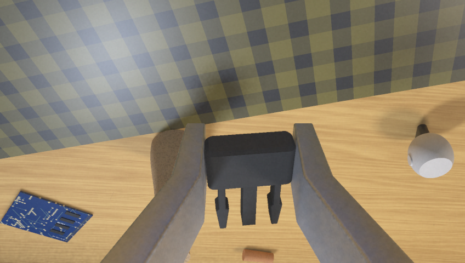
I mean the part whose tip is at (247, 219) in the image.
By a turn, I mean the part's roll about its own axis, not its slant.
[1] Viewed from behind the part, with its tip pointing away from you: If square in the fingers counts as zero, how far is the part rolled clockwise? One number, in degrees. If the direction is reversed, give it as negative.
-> -6.0

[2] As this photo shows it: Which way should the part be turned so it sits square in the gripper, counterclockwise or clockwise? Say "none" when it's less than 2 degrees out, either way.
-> clockwise

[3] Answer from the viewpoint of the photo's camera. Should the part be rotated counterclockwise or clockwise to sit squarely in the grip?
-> clockwise
